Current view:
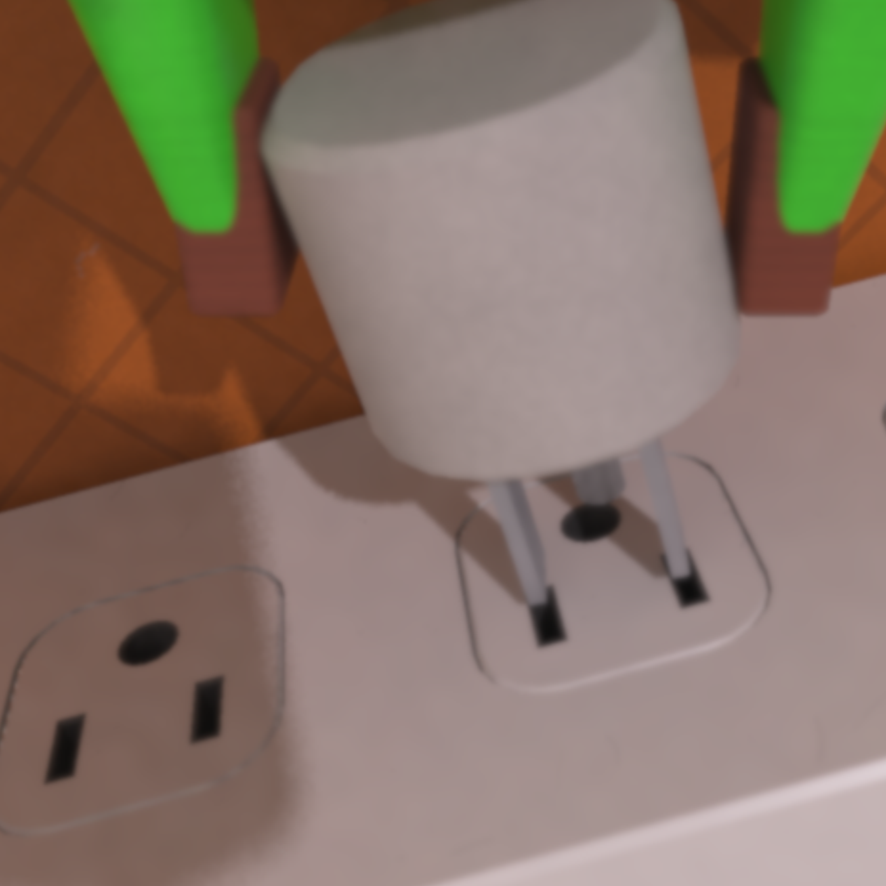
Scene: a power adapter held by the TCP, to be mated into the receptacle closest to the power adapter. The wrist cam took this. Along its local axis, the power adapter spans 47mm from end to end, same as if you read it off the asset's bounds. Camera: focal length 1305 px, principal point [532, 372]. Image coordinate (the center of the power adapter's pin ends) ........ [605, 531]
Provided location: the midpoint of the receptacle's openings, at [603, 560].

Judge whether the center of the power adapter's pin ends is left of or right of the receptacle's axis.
Right

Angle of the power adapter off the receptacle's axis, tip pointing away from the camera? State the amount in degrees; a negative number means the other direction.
0

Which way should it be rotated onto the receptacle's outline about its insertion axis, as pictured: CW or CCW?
CCW

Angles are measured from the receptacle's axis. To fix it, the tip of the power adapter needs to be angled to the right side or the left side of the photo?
It needs to be angled to the left side.

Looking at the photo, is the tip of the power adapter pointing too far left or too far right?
It's pointing too far right.

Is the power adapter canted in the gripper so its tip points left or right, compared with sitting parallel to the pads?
Right

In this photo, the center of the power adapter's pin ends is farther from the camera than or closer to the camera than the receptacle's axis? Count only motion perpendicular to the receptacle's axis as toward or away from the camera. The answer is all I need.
Farther

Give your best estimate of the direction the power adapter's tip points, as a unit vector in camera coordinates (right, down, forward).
[0.25, 0.81, 0.52]

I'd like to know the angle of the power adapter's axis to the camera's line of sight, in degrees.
51°

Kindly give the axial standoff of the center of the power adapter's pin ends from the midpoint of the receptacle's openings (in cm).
0.2 cm

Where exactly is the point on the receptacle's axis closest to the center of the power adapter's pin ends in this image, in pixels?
[599, 546]

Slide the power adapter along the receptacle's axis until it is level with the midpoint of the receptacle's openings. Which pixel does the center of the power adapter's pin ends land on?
[608, 545]

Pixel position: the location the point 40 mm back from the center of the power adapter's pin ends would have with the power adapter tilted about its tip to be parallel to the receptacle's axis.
[511, 129]

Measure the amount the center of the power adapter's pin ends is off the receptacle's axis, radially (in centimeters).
0.2 cm
